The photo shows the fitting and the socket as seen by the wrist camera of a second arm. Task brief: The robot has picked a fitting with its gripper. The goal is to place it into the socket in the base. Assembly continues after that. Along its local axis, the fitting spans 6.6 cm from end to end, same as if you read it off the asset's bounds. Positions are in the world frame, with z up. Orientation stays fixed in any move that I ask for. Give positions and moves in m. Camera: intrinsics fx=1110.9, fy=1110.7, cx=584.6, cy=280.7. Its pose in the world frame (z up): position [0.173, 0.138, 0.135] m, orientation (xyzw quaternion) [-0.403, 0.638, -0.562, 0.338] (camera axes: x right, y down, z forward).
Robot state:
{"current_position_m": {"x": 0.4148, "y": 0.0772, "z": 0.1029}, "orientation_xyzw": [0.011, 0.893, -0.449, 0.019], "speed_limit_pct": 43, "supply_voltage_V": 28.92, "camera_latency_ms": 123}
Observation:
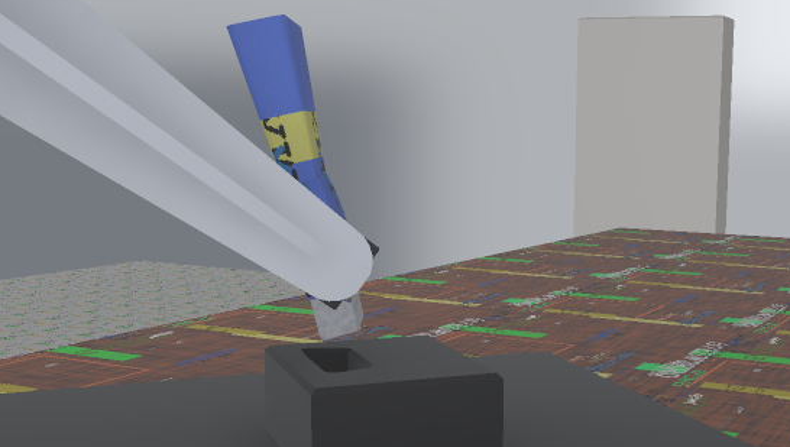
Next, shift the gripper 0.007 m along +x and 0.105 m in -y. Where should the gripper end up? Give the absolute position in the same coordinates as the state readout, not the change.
{"x": 0.4218, "y": -0.0278, "z": 0.1029}
